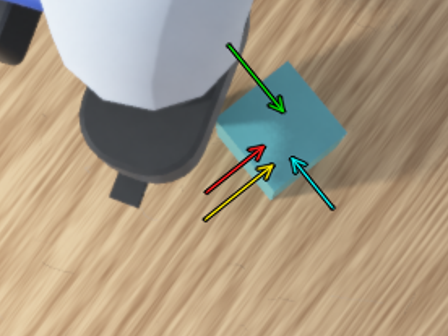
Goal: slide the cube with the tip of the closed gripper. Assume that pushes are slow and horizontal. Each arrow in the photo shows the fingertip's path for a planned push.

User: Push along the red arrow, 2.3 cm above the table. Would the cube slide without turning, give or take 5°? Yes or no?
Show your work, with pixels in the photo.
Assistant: The push goes from [206, 192] to [263, 146].
In the photo, it goes mostly right.
The center of mass is at [278, 134].
The push's line passes through the center of mass.
Pushing right, through the center of mass, slides it with almost no turn.
Answer: Yes
